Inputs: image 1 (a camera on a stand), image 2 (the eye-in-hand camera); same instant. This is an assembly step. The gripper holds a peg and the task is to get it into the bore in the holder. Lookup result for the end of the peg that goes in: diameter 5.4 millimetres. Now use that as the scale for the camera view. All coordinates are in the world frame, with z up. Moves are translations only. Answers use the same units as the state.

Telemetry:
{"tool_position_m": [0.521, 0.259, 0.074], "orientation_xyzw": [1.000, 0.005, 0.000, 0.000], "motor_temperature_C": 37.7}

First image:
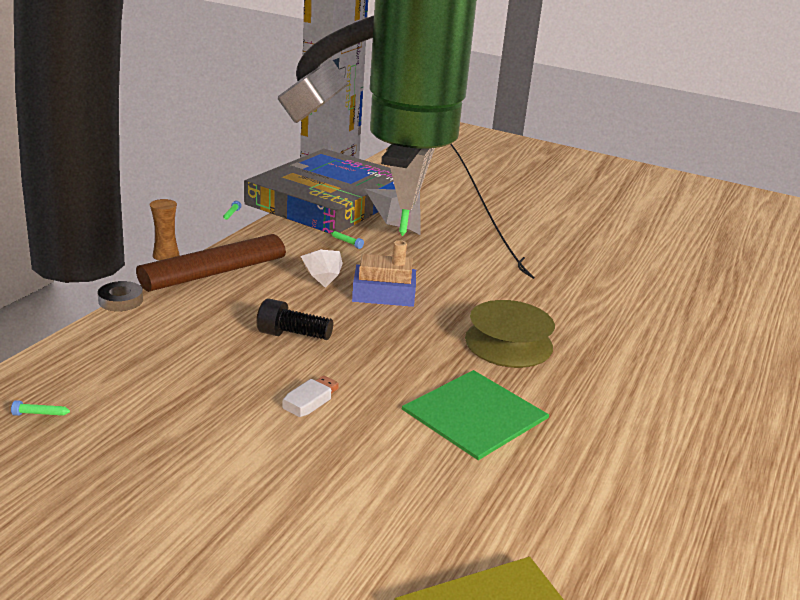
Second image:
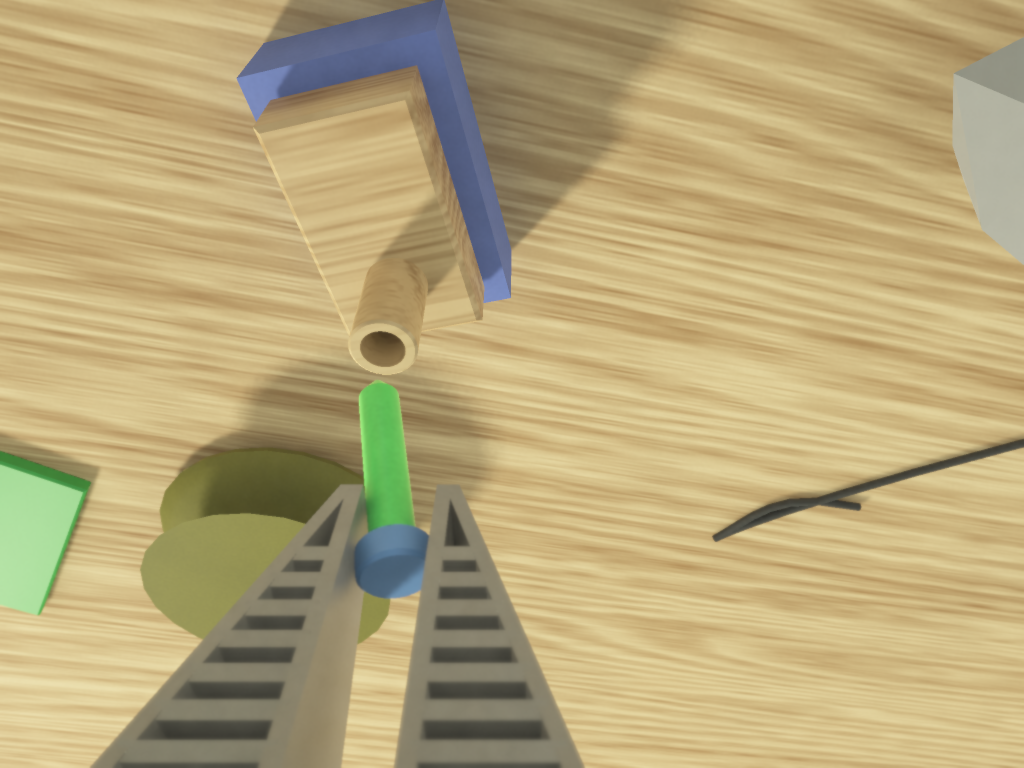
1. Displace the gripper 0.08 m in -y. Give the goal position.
[0.521, 0.179, 0.074]

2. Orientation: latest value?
[1.000, 0.005, 0.000, 0.000]

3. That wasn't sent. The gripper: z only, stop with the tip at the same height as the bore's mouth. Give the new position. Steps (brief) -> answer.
Now at [0.521, 0.259, 0.074]
Move by [0.000, 0.000, -0.006]
x: 0.521 + 0.000 = 0.521
y: 0.259 + 0.000 = 0.259
z: 0.074 - 0.006 = 0.068
Answer: [0.521, 0.259, 0.068]
